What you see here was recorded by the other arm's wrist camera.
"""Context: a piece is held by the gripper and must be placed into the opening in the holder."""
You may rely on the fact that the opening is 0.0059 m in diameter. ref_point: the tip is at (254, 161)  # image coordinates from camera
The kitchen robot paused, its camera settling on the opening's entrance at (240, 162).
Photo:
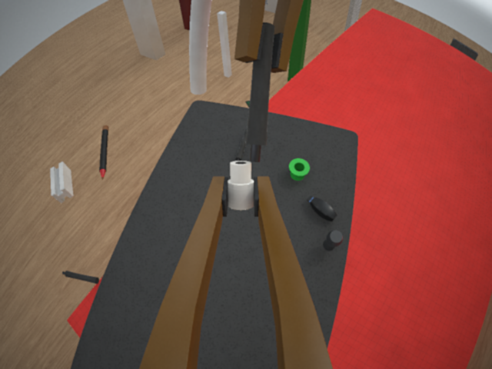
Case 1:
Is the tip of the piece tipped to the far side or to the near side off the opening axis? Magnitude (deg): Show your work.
If it were straight, the piece would be seen about 78° from end-on
It's seen about 86° from end-on
Its rear end leans 86 - 78 = 8° to the far side, so its tip points to the near side
So: 8° to the near side

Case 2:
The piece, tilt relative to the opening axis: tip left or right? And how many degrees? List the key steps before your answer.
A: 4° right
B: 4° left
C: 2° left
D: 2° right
Tip at (254, 161)
50 mm back along its center line: (261, 70)
If it were straight, that would be at (255, 67)
The difference has a component of 7.1 px right
At about 1.91 px/mm, that's 7.1 / 1.91 = 3.7 mm
Its rear end leans asin(3.7 / 50) = 4° that way, so its tip points left
So: B

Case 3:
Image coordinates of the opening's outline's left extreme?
(235, 162)

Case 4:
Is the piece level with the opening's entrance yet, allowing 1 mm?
yes

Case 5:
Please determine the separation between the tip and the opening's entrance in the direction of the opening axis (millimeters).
0.5

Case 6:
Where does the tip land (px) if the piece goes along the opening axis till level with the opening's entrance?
(254, 162)
